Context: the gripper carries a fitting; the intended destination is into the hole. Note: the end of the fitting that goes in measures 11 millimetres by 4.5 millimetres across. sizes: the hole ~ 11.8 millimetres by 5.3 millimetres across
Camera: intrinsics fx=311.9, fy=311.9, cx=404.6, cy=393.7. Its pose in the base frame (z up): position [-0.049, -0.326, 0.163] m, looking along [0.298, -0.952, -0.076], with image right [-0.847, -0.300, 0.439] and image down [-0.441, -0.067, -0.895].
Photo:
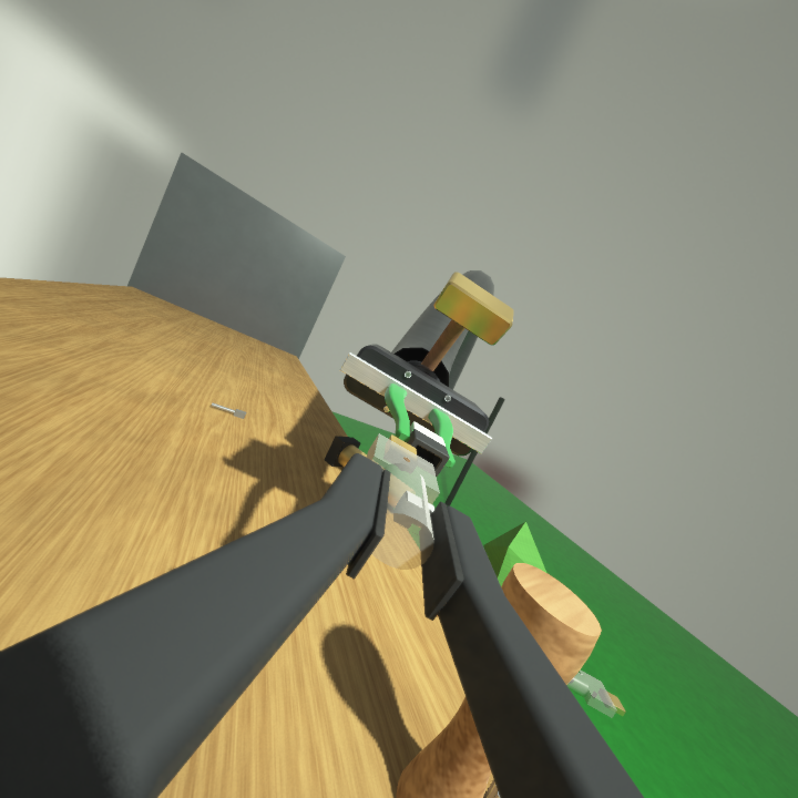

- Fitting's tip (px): x=400, y=446
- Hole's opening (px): x=426, y=457
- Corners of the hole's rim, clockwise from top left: x=417, y=445, x=441, y=459, x=434, y=469, x=410, y=455
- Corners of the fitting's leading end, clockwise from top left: x=392, y=434, x=415, y=448, x=409, y=457, x=386, y=443
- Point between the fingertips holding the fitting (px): x=405, y=502
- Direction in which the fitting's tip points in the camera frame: [-0.01, -0.20, 0.98]
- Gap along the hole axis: 10.0 mm
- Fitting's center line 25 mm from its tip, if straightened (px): x=399, y=475

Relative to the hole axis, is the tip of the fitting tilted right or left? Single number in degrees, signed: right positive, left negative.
-1

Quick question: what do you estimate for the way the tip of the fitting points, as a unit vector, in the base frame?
[0.39, -0.92, 0.10]

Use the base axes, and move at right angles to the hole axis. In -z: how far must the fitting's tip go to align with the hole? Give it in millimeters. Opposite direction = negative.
3.2

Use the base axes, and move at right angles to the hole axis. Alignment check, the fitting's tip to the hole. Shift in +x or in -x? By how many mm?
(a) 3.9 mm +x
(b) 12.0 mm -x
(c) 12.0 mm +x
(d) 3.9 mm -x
b

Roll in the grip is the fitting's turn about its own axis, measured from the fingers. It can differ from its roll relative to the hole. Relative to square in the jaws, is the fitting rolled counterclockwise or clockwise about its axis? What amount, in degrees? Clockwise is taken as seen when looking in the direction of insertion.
0°

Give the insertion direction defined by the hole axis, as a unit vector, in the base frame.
[0.38, -0.92, 0.09]

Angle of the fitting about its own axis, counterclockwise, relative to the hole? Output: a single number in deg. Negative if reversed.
0

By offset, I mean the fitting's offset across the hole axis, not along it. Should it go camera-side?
No.

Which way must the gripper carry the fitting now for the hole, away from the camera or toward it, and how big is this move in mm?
Away from the camera, 9.5 mm.
